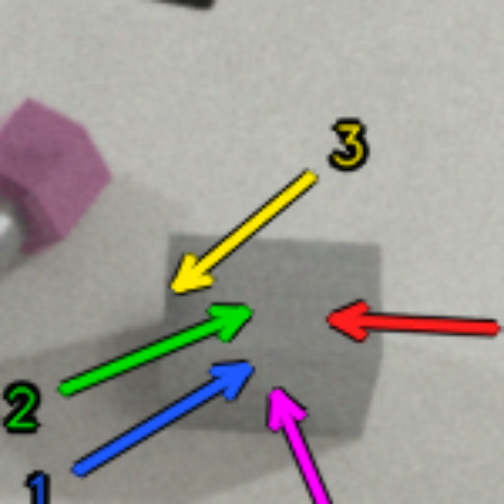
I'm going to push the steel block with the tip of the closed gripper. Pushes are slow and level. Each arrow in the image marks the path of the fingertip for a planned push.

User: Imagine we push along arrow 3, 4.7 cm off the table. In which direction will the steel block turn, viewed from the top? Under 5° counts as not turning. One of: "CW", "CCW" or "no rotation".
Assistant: CCW
